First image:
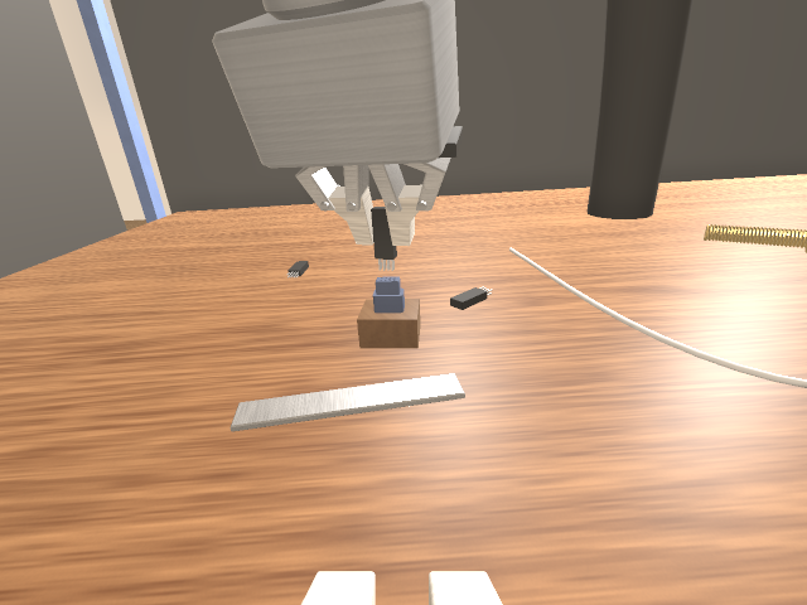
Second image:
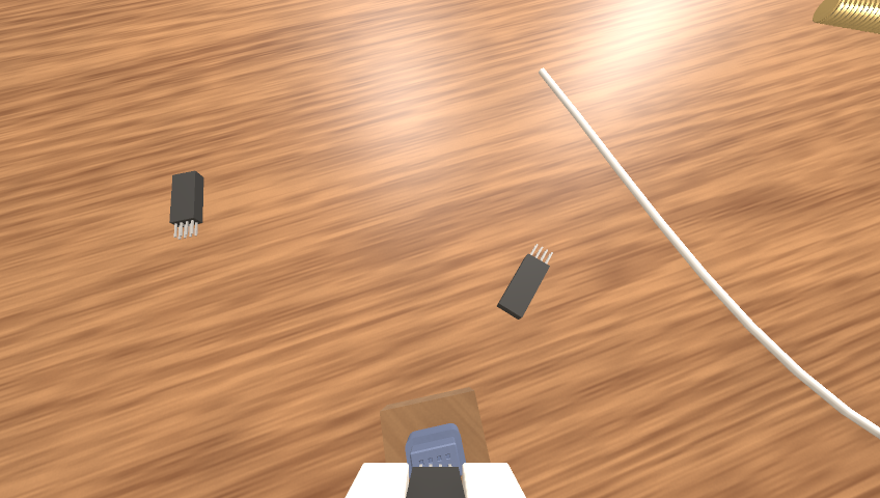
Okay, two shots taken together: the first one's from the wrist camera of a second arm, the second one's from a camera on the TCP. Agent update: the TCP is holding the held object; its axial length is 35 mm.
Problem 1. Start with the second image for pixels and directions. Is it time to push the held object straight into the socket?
Not yet. Roll the held object 11° counterclockwise, as seen from its rear end. Then push it straight in.
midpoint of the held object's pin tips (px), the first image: (386, 269)
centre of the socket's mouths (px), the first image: (387, 279)
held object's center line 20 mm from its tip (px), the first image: (384, 235)
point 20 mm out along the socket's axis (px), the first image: (385, 245)
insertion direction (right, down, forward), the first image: [0.05, 0.91, 0.40]
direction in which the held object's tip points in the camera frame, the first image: [0.05, 0.91, 0.40]
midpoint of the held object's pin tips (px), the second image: (435, 471)
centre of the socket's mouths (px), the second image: (435, 465)
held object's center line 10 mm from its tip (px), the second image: (435, 485)
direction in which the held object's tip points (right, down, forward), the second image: [0.00, 0.35, 0.94]
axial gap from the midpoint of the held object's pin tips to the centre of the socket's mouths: 5.6 mm
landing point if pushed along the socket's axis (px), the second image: (435, 465)
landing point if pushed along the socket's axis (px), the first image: (387, 279)
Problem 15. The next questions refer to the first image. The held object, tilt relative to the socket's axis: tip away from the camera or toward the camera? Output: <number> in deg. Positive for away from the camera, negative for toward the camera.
0
